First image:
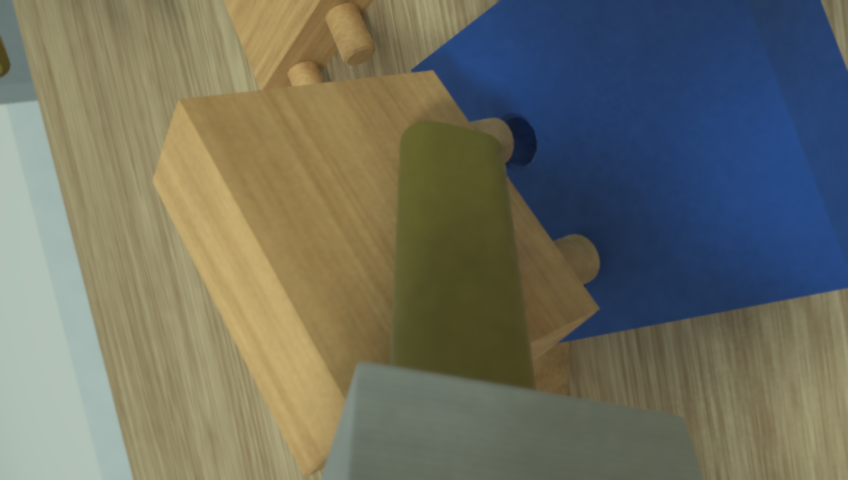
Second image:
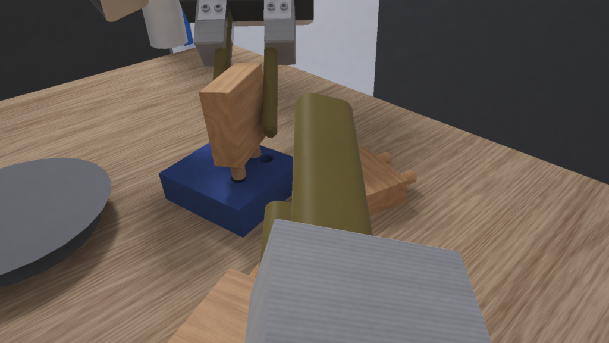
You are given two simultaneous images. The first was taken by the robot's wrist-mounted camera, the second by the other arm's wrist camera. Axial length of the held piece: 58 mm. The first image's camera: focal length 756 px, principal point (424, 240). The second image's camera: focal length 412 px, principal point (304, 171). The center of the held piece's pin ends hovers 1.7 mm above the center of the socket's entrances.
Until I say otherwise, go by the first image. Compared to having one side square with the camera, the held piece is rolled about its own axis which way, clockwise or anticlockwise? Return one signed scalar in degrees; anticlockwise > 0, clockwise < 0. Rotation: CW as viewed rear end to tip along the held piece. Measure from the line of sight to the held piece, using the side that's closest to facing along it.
24.0

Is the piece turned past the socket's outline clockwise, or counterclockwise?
counterclockwise

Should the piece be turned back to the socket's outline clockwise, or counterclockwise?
clockwise

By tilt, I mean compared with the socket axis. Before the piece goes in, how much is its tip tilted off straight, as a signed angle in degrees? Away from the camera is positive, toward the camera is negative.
+2.9°

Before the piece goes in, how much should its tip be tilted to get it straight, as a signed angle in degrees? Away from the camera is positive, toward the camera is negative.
-2.9°

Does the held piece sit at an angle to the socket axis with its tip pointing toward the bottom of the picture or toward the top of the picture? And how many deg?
Up, 0.6°

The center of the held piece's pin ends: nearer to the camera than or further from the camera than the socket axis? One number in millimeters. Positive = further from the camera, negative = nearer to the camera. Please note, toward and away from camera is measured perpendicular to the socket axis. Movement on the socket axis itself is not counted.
-2.3

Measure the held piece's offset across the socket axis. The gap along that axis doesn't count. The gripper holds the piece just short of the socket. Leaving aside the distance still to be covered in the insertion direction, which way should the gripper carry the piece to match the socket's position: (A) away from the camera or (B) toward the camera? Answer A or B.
A

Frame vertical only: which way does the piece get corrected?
Toward the bottom

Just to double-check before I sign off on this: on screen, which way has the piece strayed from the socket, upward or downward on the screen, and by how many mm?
Upward, 2.2 mm

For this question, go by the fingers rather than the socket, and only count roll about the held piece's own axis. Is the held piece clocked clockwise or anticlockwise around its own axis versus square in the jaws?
Clockwise
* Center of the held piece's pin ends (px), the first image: (538, 197)
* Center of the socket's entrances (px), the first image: (539, 210)
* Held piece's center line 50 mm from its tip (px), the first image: (294, 270)
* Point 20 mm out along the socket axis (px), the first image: (455, 235)
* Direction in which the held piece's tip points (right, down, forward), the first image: [0.74, -0.23, 0.64]
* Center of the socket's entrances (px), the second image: (252, 167)
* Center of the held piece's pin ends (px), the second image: (247, 165)
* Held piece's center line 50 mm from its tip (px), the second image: (234, 90)
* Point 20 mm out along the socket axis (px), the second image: (249, 140)
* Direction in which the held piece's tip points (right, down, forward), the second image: [0.07, 0.84, 0.53]
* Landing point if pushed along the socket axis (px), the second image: (247, 168)
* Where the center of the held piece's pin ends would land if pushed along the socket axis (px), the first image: (544, 195)
